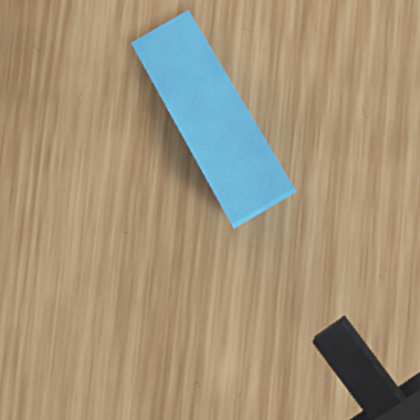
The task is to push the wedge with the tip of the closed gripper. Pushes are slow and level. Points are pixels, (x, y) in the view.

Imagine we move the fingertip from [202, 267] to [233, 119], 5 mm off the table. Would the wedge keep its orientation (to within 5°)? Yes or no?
No
